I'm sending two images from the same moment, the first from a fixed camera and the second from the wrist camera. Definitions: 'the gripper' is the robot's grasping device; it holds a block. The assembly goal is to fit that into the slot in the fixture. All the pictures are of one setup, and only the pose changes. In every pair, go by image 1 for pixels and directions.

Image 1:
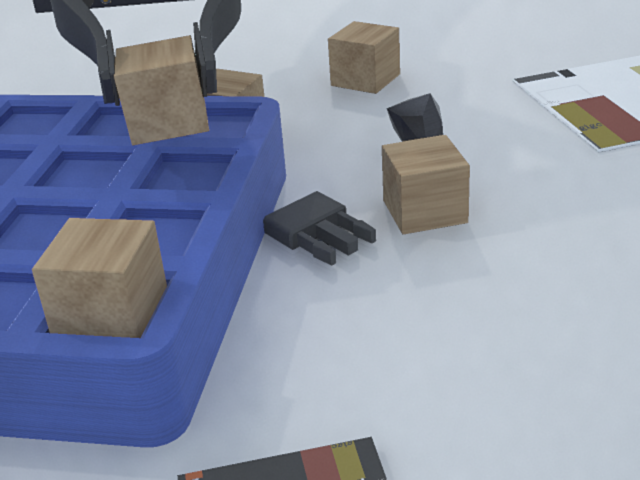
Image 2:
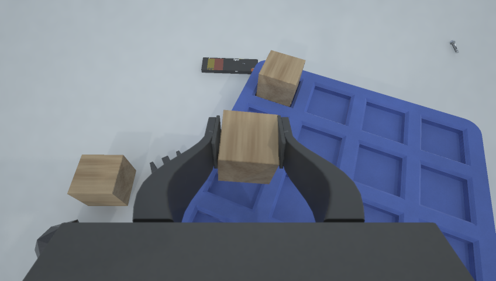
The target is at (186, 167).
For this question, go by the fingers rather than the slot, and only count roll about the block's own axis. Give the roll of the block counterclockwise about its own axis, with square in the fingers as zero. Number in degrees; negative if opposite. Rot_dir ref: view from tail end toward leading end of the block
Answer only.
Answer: -2

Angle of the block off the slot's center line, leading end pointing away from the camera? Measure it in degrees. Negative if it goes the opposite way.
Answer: -2

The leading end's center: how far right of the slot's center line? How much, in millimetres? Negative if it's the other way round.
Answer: -3.3

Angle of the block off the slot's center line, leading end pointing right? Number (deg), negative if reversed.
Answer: +3
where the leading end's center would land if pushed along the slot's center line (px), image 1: (178, 172)
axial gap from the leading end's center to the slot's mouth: 21.2 mm

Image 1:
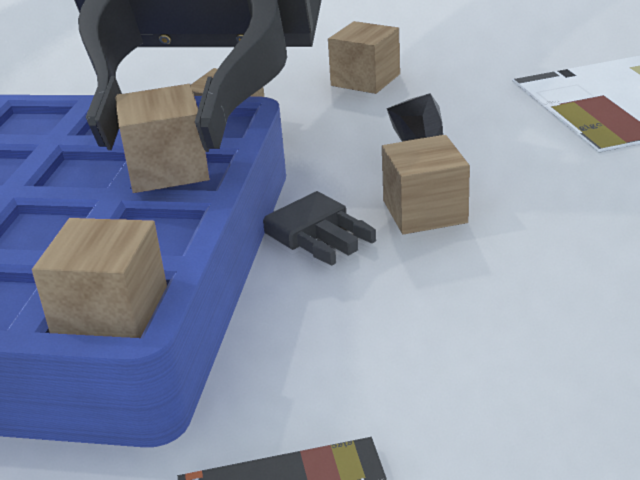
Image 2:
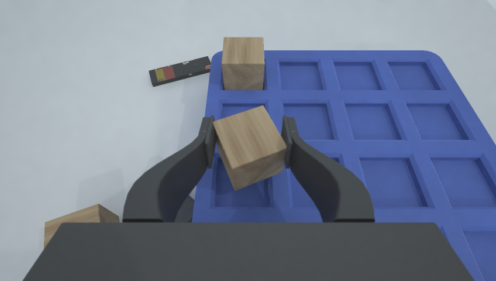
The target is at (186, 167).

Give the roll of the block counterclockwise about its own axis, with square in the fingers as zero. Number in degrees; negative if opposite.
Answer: +23

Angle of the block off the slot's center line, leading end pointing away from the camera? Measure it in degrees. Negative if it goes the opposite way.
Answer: 0

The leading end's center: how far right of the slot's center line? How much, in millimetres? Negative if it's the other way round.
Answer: -7.1

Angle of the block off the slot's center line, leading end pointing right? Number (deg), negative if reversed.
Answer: 0
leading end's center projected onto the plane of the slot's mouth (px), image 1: (169, 179)
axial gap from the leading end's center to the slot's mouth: 4.4 mm

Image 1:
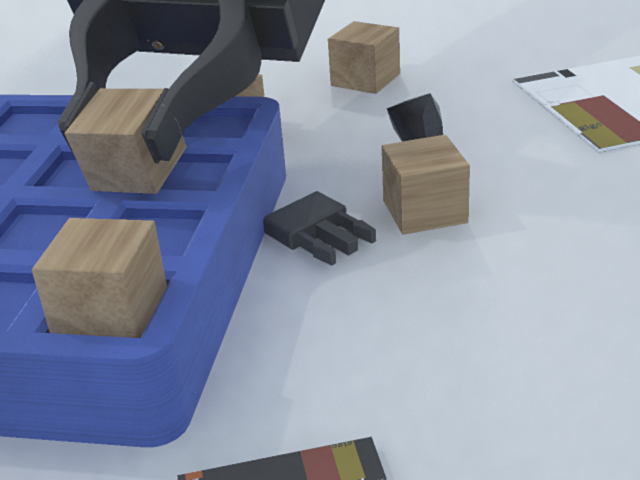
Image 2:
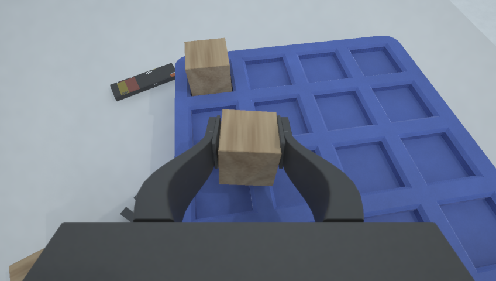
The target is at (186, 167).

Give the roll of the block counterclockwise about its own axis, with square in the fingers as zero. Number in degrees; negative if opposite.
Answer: 0

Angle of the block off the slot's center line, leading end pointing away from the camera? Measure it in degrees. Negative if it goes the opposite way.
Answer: +7

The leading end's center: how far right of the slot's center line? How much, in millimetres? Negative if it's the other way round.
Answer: -17.7

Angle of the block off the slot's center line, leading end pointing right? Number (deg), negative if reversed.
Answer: +9
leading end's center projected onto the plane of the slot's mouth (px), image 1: (141, 178)
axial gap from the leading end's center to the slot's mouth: 4.2 mm

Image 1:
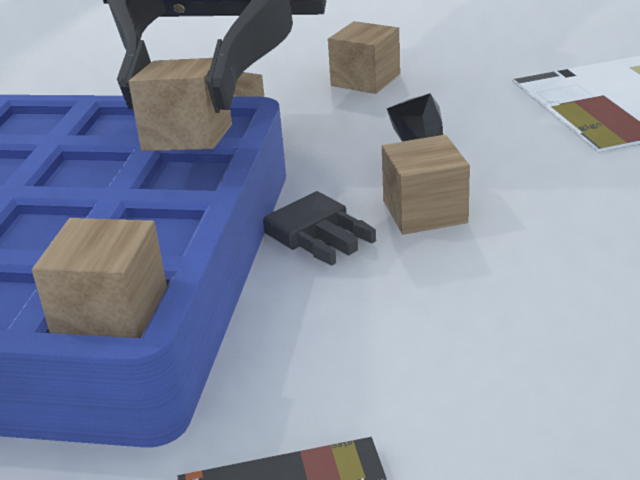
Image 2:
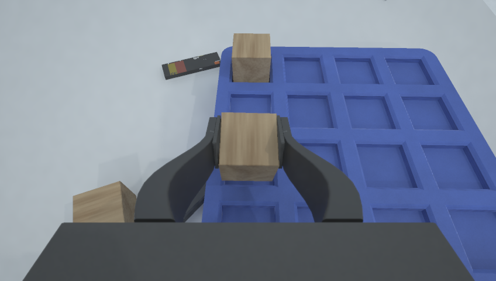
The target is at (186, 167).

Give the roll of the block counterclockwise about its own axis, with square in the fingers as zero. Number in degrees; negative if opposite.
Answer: 0

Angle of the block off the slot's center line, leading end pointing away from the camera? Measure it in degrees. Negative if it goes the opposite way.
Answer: -8

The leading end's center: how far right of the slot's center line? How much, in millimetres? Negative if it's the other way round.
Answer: +2.6
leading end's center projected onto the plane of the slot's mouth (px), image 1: (192, 163)
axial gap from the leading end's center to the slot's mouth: 11.4 mm
